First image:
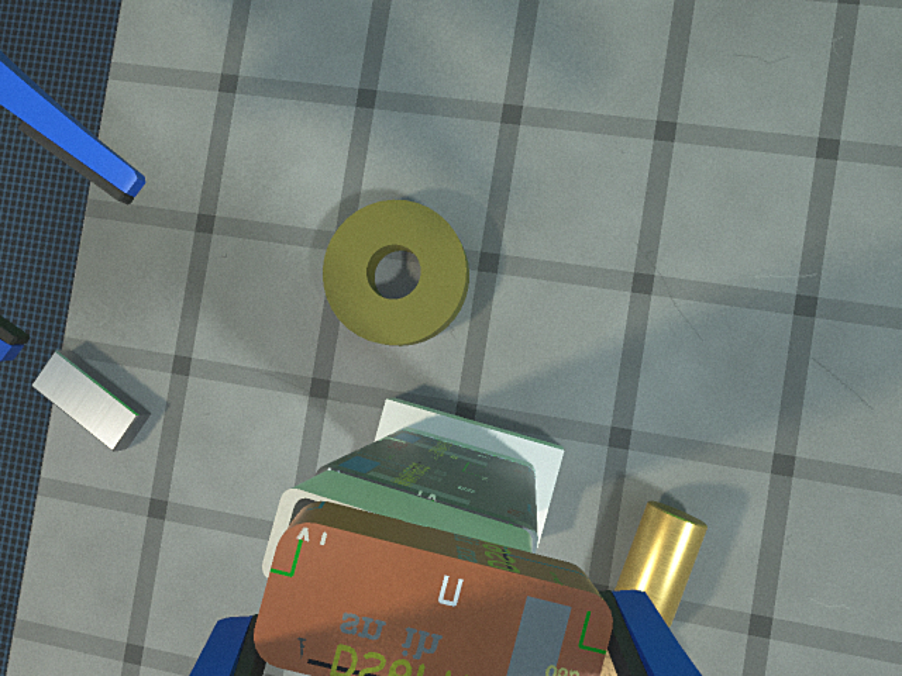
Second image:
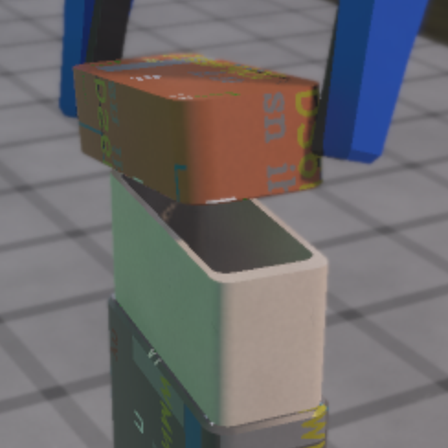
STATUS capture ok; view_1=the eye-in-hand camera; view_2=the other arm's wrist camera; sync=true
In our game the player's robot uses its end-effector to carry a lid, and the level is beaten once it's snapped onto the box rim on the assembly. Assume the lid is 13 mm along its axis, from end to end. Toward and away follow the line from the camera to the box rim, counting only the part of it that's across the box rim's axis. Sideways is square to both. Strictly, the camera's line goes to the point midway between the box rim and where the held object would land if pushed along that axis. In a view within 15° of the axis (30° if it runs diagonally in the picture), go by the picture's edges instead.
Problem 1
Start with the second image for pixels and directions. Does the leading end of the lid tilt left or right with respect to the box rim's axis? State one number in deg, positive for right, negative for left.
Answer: 4

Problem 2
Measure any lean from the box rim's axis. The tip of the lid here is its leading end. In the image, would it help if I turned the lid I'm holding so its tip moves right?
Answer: No

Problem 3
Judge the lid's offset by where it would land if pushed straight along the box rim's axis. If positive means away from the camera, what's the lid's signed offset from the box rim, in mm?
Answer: +7 mm

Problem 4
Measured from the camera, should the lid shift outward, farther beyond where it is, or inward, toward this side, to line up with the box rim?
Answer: Inward

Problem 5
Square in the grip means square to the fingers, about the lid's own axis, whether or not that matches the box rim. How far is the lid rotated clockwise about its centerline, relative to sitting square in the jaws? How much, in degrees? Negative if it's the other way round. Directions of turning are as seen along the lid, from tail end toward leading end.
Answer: 18

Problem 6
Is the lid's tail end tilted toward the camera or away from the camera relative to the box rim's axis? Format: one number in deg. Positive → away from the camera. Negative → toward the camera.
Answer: 9
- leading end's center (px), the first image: (433, 594)
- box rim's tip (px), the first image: (394, 570)
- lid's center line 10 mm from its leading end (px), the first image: (434, 620)
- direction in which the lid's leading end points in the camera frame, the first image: [-0.04, 0.01, 1.00]
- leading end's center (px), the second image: (192, 166)
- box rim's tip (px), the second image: (210, 212)
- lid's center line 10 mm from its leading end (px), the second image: (187, 94)
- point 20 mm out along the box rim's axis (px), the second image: (210, 68)
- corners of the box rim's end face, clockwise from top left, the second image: (105, 168), (204, 155), (334, 265), (217, 285)
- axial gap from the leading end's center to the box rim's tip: 0.004 m
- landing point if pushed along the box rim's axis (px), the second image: (192, 193)
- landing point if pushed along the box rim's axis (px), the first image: (437, 585)
